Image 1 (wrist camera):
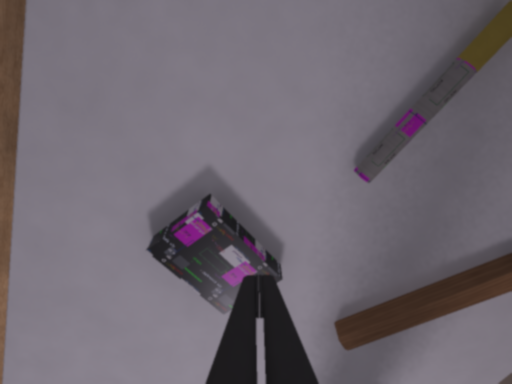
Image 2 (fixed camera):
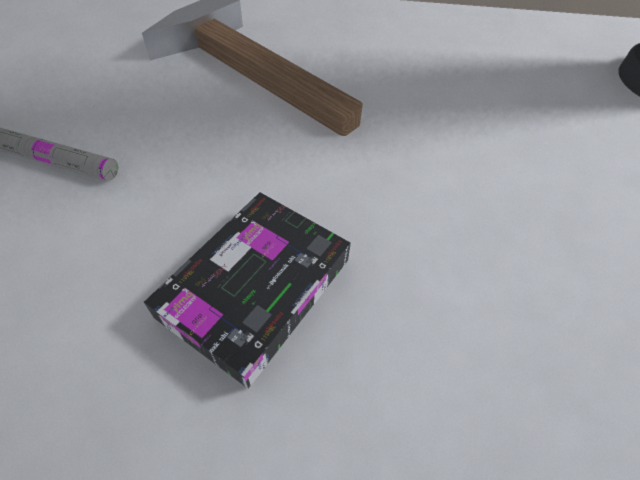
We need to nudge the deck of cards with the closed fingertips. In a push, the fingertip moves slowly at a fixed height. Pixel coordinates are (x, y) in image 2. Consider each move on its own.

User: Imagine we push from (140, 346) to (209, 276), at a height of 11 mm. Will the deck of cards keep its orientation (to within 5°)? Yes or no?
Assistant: No

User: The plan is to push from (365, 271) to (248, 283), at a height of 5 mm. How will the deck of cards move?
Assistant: It slides, and turns counterclockwise by about 25° (seen from above).

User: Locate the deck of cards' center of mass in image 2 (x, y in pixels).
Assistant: (254, 279)

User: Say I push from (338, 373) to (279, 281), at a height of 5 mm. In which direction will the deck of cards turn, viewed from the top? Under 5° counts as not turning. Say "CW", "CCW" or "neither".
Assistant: CCW

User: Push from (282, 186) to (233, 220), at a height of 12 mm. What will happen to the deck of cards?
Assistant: It slides, and turns counterclockwise by about 20° (seen from above).

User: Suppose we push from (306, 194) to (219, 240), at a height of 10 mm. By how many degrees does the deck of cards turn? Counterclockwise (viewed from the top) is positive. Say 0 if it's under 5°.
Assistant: 31

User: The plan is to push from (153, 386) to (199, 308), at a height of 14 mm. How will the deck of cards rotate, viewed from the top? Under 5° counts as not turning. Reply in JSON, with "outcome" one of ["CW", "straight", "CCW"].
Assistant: {"outcome": "CW"}

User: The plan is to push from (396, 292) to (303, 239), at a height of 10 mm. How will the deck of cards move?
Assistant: It slides, and turns counterclockwise by about 25° (seen from above).

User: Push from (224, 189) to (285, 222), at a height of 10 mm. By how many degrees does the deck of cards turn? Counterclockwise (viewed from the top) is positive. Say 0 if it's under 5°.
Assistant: -24

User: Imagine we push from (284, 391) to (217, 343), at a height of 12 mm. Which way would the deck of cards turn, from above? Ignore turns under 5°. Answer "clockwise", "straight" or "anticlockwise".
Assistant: clockwise

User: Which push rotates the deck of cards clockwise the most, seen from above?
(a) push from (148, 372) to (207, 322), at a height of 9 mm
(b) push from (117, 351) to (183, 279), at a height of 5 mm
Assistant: (b)
